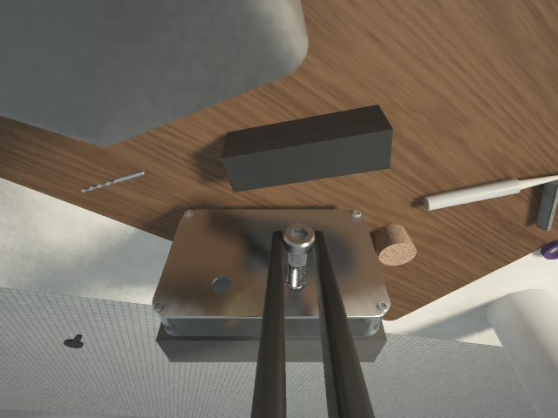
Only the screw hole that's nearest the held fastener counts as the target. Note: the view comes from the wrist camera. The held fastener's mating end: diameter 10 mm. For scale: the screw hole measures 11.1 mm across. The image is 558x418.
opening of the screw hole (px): (295, 284)
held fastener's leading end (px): (295, 281)
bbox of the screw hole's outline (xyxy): [286, 276, 304, 292]
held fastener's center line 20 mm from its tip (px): (297, 261)
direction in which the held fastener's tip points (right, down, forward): [0.00, 0.73, 0.68]
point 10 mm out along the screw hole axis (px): (296, 274)
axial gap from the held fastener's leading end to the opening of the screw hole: 2 mm
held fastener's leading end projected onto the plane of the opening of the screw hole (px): (295, 284)

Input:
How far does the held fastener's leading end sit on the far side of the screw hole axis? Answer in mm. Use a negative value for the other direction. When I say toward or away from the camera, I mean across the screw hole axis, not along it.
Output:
0
